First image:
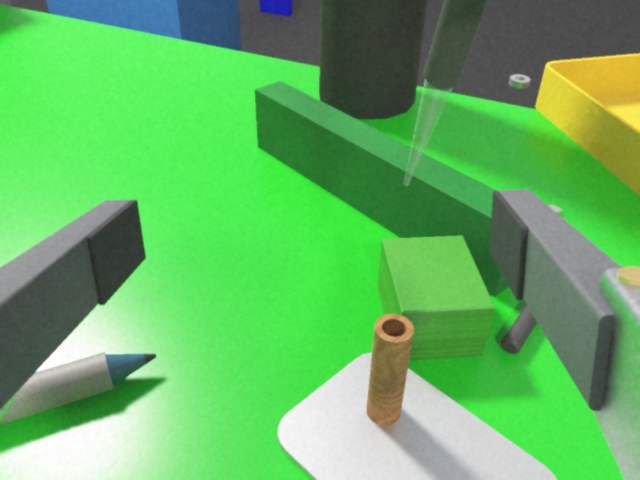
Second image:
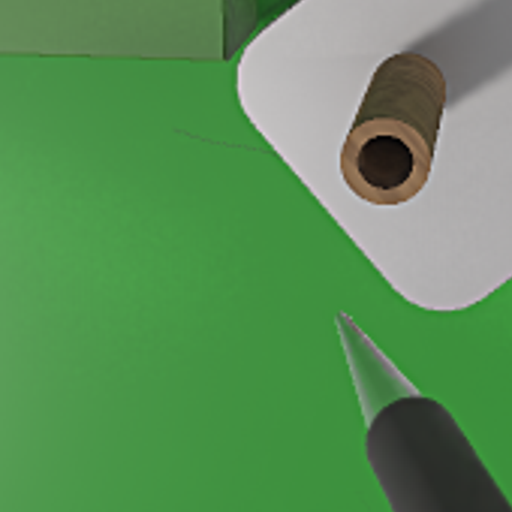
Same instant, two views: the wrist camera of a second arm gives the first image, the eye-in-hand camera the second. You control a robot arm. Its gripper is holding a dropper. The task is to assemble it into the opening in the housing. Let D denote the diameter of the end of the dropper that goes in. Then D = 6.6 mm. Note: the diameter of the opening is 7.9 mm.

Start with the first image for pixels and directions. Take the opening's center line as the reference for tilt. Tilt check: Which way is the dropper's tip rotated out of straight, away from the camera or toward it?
The tip is rotated 15° away from the camera.
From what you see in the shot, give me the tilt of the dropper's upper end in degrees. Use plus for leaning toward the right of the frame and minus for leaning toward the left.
8°
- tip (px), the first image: (406, 184)
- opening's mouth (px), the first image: (394, 327)
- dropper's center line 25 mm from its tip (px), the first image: (429, 113)
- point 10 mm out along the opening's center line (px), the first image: (396, 305)
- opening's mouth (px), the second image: (385, 162)
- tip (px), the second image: (341, 317)
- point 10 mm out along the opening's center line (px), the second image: (378, 182)
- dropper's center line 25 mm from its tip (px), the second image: (386, 397)
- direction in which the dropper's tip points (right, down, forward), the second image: [-0.29, -0.20, 0.94]
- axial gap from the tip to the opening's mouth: 55.2 mm
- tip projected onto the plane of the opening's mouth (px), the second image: (385, 174)
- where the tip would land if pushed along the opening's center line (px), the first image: (388, 328)
